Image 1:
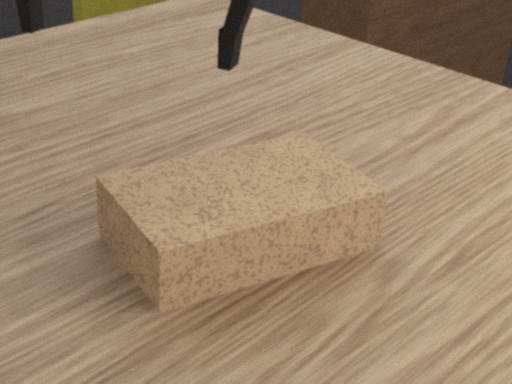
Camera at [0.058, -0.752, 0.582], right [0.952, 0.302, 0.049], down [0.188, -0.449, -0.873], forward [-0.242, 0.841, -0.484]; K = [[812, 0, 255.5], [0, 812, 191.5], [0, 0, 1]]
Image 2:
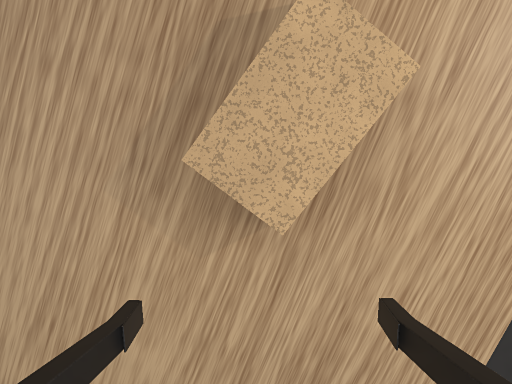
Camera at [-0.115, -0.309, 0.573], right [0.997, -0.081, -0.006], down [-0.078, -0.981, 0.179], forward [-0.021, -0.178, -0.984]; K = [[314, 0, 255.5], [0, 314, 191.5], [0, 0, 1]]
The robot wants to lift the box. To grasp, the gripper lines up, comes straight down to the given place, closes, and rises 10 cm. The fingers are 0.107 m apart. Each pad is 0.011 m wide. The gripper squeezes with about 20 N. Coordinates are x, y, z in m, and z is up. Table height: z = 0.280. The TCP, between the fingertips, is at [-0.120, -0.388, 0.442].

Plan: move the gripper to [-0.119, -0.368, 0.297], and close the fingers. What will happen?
It slips out as the fingers close.

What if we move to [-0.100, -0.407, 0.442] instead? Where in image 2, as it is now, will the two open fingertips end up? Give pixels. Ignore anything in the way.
[190, 345] and [421, 343]

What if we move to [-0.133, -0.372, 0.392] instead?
[148, 243] and [325, 241]

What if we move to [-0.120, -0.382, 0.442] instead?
[141, 300] and [378, 298]
